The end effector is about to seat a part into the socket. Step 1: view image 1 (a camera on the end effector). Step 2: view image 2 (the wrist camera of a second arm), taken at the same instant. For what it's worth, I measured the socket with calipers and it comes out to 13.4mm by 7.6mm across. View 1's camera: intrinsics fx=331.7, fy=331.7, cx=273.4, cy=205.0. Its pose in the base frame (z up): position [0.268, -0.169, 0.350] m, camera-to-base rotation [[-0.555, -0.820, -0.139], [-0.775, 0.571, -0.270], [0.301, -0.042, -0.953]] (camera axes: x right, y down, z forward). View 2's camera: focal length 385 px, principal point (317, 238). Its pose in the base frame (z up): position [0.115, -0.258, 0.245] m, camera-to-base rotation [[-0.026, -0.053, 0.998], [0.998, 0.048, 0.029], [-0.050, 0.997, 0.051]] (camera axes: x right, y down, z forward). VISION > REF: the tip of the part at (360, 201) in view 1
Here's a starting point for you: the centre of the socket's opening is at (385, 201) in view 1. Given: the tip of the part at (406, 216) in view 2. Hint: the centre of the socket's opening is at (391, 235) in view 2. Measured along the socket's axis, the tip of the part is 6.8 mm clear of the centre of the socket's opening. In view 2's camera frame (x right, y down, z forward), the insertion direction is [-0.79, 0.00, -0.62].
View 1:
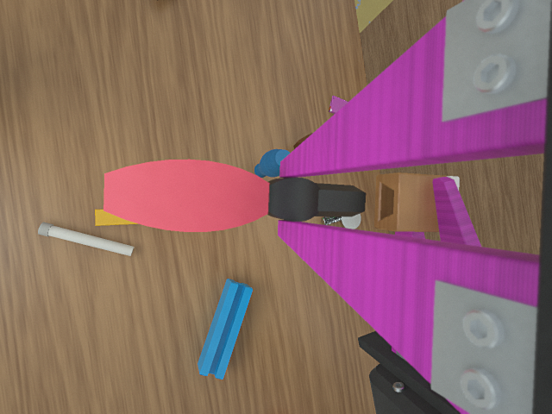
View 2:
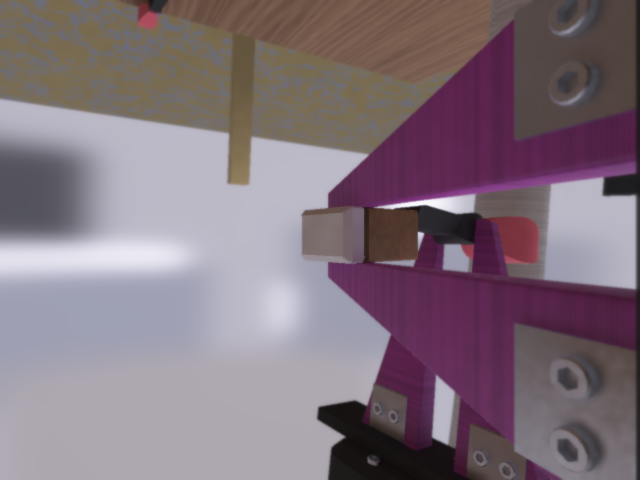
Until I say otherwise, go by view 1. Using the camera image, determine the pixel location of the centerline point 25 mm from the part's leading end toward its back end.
(301, 199)
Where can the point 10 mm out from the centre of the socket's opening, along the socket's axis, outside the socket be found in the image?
(361, 200)
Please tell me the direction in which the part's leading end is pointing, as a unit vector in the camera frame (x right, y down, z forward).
[0.91, 0.03, 0.41]
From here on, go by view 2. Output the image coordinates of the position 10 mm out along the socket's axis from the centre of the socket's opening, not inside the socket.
(412, 235)
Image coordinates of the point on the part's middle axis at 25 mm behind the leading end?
(452, 227)
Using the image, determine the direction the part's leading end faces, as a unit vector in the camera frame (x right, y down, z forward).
[-0.78, -0.13, -0.61]
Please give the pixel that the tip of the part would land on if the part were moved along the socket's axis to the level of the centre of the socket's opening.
(392, 215)
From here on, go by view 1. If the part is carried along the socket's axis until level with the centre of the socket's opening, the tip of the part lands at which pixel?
(376, 202)
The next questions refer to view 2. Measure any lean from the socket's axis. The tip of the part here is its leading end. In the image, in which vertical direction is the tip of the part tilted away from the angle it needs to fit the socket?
Up
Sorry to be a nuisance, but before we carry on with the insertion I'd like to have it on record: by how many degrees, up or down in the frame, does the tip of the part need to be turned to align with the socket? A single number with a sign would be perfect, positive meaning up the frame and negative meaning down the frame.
-7°
